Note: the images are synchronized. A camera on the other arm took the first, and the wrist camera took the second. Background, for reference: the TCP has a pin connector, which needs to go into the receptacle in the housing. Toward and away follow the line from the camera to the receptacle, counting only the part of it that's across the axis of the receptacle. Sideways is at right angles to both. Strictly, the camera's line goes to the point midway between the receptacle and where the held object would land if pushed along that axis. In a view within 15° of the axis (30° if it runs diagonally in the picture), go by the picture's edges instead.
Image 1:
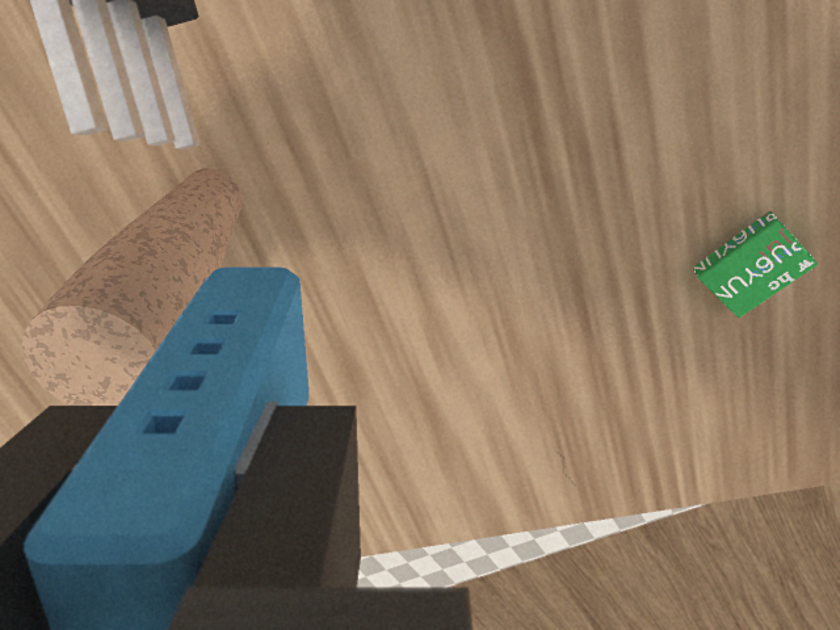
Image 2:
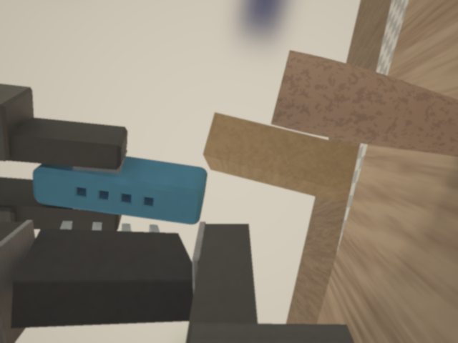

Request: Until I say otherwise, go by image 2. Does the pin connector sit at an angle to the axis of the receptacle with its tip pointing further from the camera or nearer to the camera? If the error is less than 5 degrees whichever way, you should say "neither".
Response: further
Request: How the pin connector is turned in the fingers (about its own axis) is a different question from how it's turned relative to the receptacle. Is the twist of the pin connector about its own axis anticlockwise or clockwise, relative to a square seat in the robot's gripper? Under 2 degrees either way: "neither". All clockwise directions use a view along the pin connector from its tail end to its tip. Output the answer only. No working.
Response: clockwise
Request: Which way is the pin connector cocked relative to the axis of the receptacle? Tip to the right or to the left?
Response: left
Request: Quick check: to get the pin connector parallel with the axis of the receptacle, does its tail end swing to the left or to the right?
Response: left
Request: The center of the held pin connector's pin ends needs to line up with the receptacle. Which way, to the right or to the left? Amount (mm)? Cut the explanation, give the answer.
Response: left, 4 mm
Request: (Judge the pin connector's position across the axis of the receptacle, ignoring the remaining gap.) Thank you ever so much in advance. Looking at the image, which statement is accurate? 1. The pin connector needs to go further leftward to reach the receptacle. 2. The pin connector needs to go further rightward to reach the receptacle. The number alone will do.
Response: 1
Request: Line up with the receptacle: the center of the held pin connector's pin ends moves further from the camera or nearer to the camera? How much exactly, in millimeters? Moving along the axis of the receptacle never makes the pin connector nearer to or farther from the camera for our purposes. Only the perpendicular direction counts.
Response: further, 6 mm
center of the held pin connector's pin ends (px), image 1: [146, 140]
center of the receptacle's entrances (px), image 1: [196, 362]
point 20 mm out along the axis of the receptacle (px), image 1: [169, 197]
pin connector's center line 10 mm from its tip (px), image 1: [119, 48]
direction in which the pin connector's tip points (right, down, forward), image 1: [0.23, 0.96, 0.16]
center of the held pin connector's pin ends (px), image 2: [111, 226]
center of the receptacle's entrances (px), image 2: [114, 197]
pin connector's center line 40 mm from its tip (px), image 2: [111, 294]
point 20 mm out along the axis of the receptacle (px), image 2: [95, 226]
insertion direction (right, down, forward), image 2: [0.03, -0.39, 0.92]
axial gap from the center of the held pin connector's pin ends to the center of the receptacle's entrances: 25 mm
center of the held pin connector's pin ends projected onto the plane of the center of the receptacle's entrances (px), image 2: [133, 190]
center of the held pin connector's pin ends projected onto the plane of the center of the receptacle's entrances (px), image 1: [180, 336]
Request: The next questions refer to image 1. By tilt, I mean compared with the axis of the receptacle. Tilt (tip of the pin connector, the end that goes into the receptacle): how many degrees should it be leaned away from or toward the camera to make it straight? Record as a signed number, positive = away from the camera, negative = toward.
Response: 20.4°
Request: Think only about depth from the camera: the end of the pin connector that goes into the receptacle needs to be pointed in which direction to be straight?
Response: Away from the camera
